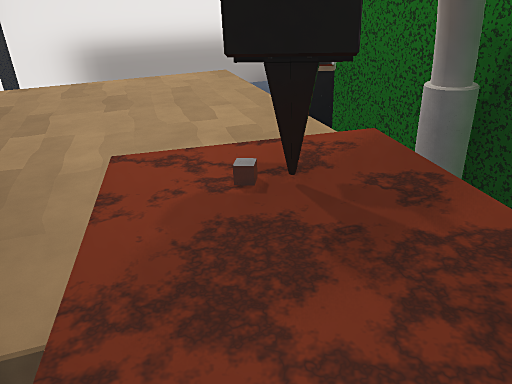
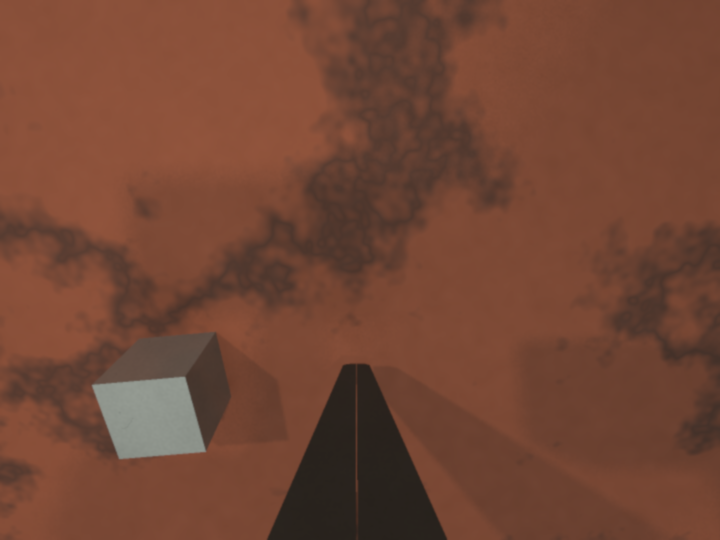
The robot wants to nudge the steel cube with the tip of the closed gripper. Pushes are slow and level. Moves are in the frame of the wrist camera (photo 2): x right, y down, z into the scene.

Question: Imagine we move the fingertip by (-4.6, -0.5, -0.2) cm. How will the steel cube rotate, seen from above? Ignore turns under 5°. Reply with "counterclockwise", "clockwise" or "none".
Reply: counterclockwise
